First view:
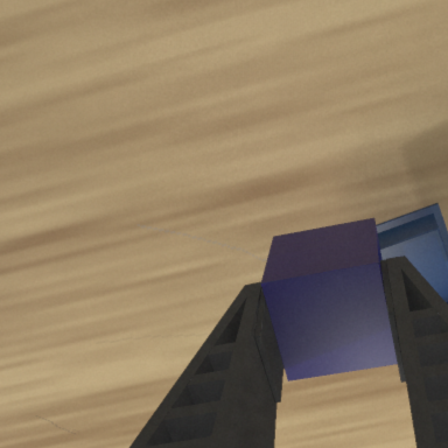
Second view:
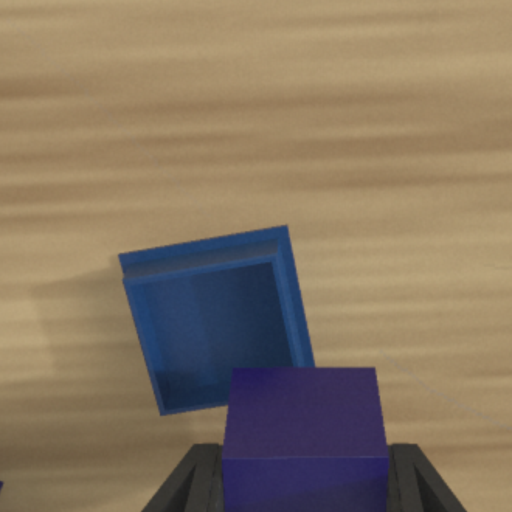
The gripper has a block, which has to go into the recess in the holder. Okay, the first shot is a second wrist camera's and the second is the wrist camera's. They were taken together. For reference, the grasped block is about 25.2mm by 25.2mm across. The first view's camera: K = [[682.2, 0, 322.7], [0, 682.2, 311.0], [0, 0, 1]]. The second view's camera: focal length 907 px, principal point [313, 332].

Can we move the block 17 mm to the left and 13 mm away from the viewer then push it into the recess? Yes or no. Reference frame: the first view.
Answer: No. That move goes the wrong way. Swing the block's tail end 4° away from the viewer, pivoting on its leading end. Roll it 10° anticlockwise, as seen from its tail end. Shift the block 17 mm to the right and 13 mm away from the viewer. Then slide it straight in.
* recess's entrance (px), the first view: [402, 290]
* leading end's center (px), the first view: [333, 273]
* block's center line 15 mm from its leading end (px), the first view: [332, 300]
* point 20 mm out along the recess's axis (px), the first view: [410, 332]
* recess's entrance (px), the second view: [216, 338]
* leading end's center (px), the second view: [304, 426]
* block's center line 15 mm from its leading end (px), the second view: [305, 476]
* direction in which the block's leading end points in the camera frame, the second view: [-0.02, -0.47, 0.88]
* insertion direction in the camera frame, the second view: [0.00, -0.40, 0.92]
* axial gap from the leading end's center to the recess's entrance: 8 mm
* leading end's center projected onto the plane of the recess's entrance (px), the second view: [304, 404]
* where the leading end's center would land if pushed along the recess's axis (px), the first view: [333, 257]
